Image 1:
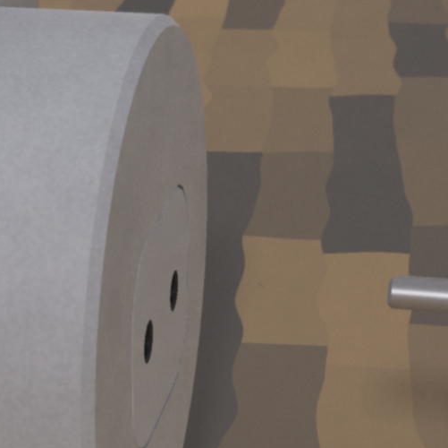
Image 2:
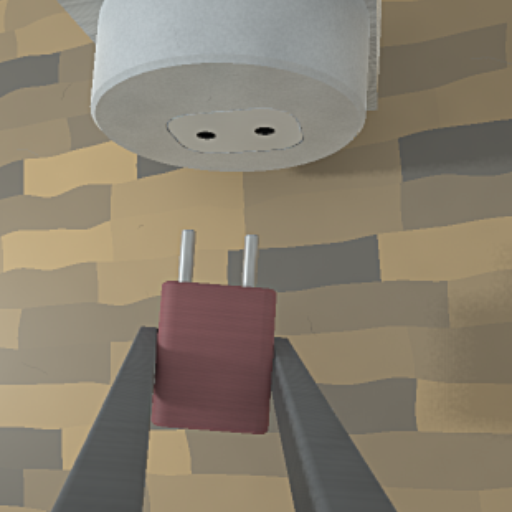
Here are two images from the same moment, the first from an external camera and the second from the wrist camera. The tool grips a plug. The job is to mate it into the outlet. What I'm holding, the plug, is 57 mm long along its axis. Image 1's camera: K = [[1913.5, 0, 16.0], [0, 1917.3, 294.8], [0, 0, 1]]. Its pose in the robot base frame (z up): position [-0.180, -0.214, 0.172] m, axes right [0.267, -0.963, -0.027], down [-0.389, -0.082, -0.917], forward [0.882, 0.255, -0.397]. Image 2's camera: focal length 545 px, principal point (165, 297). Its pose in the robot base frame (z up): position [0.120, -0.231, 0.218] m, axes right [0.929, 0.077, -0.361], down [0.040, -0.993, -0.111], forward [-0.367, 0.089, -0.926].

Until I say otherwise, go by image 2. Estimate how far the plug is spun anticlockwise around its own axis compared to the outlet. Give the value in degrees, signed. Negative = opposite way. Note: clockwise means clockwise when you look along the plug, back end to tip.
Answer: -22
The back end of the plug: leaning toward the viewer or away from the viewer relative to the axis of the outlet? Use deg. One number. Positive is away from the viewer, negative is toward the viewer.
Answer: 0
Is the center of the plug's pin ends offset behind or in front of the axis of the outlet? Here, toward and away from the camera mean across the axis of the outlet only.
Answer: in front
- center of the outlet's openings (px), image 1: (161, 315)
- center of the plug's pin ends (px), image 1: (393, 290)
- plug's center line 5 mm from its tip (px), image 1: (429, 293)
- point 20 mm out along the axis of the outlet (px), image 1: (296, 327)
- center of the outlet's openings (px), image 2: (234, 133)
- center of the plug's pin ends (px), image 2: (220, 232)
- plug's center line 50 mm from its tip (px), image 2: (208, 401)
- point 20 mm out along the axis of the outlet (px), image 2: (230, 195)
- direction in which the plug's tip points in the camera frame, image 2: [0.08, -0.99, 0.09]
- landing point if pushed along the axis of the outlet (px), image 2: (228, 124)
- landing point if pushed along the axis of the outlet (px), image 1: (161, 272)
